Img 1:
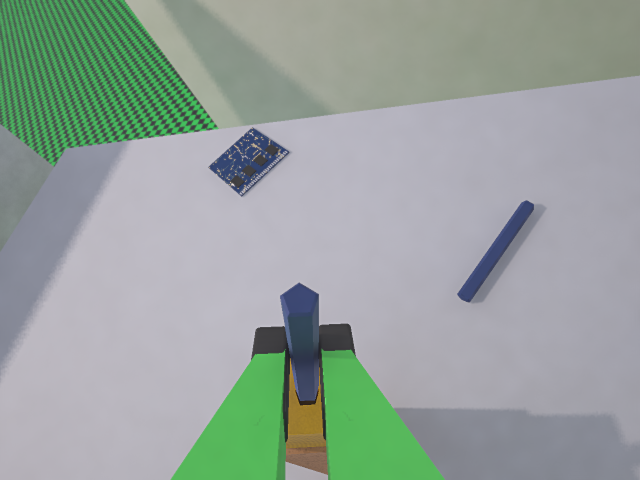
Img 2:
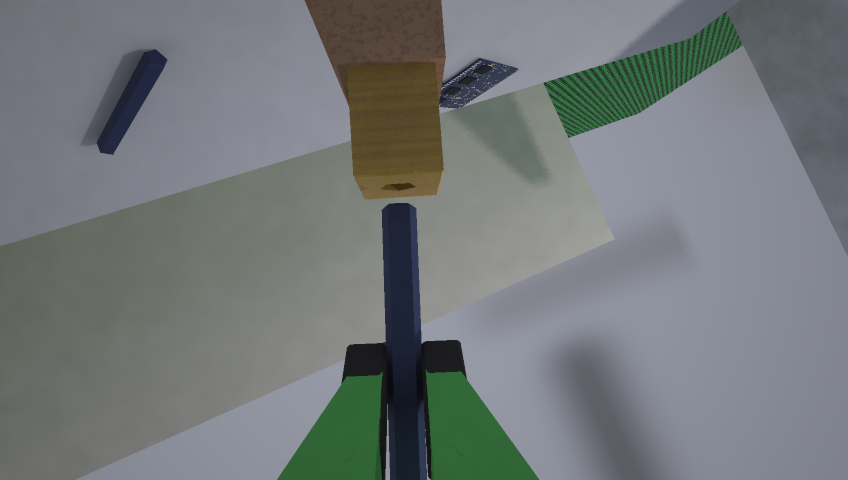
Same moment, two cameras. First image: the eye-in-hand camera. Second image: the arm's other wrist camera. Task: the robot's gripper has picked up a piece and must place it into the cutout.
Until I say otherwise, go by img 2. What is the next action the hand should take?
It's lined up and straight, so push it straight in.
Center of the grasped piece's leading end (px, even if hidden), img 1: x=307, y=390
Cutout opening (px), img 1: x=307, y=394
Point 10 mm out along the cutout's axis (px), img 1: x=305, y=386
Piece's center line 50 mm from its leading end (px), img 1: x=303, y=341
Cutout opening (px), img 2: x=398, y=187
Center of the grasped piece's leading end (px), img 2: x=398, y=205
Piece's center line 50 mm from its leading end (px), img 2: x=406, y=415
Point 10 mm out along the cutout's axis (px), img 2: x=400, y=227
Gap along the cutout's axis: 4.6 mm
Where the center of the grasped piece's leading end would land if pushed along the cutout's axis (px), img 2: x=397, y=187
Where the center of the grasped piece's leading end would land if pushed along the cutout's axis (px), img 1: x=307, y=394
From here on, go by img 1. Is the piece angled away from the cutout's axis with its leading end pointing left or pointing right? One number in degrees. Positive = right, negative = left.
-2
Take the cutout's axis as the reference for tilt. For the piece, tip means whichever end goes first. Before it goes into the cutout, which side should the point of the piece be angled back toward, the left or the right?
It should be angled back toward the right.
